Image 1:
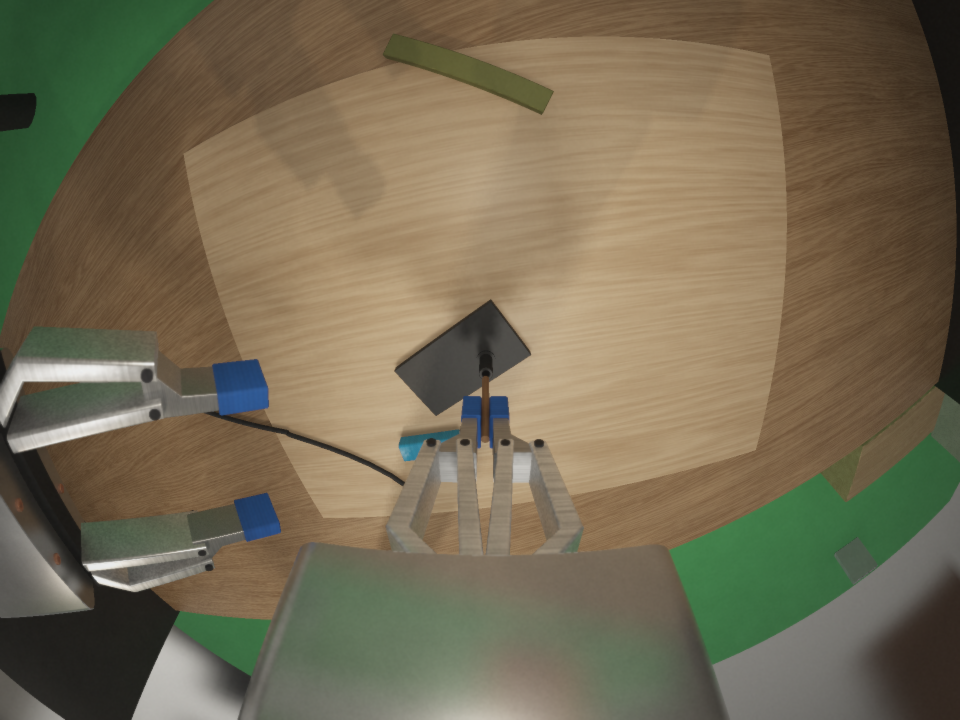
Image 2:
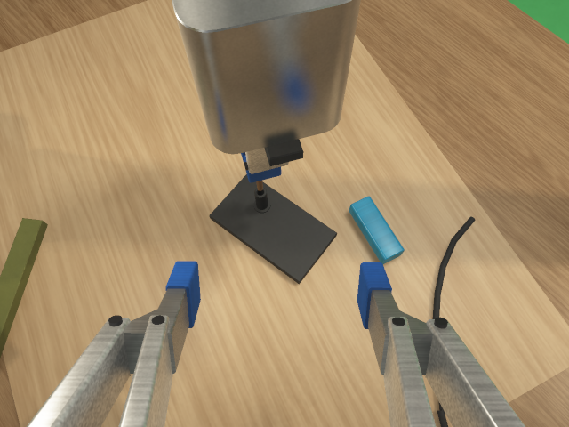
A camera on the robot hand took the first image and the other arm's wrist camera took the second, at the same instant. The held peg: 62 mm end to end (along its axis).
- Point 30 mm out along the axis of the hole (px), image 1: (485, 398)
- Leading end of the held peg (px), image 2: (260, 188)
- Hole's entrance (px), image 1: (485, 374)
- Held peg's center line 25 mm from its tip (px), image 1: (485, 399)
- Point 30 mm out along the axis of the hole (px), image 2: (258, 172)
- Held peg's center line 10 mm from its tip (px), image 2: (259, 181)
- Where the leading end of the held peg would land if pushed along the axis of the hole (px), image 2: (260, 192)
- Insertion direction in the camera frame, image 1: [-0.01, -0.42, 0.91]
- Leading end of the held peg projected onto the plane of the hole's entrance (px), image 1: (485, 374)
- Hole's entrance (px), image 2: (260, 192)
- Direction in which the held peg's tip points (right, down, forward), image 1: [-0.01, -0.42, 0.91]

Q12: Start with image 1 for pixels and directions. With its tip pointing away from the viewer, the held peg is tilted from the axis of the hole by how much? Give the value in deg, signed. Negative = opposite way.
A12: 0

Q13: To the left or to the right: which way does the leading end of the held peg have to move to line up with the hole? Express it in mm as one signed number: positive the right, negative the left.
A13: 0.2

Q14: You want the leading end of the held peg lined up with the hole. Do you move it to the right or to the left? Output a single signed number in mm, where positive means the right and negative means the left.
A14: 0.2
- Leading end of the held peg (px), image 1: (485, 378)
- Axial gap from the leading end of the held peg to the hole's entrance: 6.2 mm

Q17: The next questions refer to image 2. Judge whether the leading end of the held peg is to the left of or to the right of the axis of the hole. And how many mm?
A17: 0.2 mm right

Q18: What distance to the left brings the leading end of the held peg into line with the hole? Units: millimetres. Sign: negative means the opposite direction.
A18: 0.2
